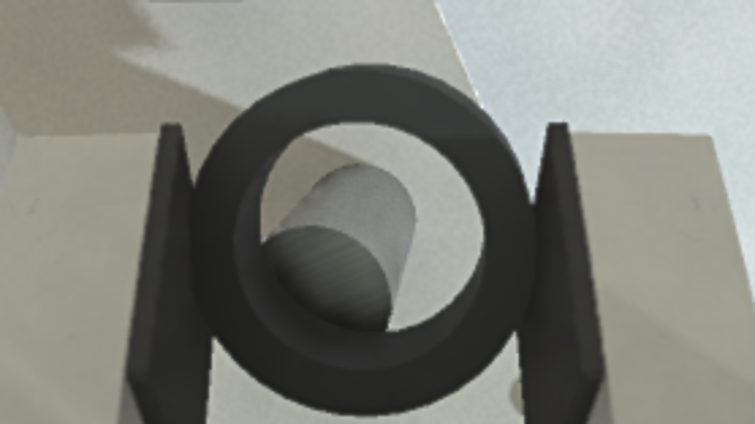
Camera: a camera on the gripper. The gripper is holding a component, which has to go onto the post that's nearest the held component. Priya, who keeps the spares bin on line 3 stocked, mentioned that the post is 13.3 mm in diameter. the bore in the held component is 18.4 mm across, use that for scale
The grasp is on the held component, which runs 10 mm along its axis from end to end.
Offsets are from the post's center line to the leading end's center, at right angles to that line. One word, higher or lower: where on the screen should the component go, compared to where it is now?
lower
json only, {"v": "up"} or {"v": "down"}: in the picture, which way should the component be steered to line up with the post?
{"v": "down"}
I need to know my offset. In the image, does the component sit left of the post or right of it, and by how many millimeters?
Right of it, 5 mm
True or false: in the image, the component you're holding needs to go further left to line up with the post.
True
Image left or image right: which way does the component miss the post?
Image right
